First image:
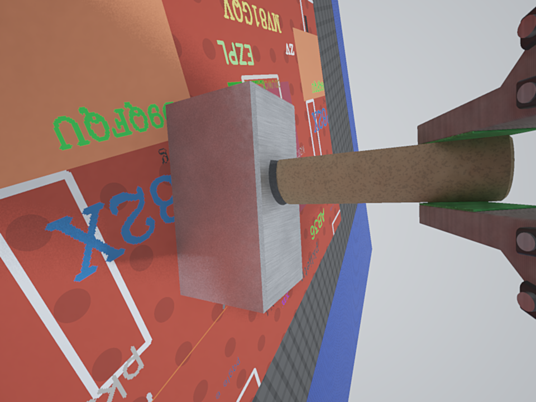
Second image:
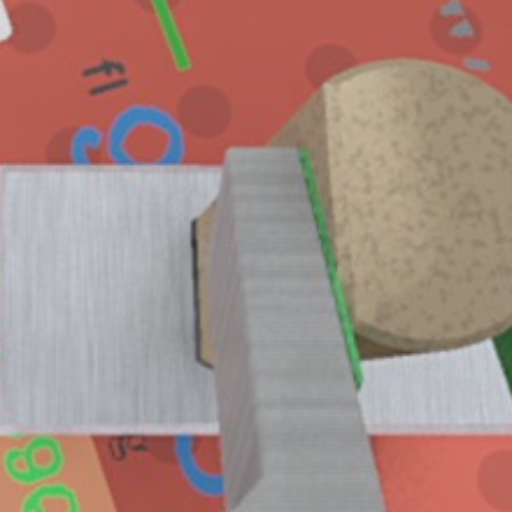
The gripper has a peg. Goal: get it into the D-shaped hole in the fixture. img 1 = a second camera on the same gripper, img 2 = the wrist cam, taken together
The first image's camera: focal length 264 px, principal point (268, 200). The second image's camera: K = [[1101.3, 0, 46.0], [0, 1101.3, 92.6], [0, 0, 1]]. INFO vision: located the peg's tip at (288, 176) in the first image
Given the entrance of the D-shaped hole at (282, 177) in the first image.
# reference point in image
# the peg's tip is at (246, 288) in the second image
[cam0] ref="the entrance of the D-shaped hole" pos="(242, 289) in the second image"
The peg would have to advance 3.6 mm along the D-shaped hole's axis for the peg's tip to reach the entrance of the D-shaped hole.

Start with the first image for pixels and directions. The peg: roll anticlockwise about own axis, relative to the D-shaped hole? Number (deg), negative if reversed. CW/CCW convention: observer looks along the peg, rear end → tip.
0
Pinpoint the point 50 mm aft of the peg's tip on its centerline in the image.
(386, 169)
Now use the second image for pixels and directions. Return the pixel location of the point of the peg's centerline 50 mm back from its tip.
(316, 251)
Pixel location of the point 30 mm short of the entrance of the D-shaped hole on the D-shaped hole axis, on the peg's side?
(278, 271)
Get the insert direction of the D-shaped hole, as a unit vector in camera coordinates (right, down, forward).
[-0.02, 0.27, 0.96]
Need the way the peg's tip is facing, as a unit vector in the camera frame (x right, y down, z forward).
[-0.02, 0.27, 0.96]
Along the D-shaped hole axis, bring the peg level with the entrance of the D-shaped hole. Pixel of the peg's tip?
(242, 290)
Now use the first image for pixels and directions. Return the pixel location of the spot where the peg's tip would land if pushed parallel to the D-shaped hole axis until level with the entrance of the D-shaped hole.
(282, 177)
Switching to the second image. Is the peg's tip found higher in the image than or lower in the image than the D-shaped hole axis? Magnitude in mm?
lower, 0.1 mm
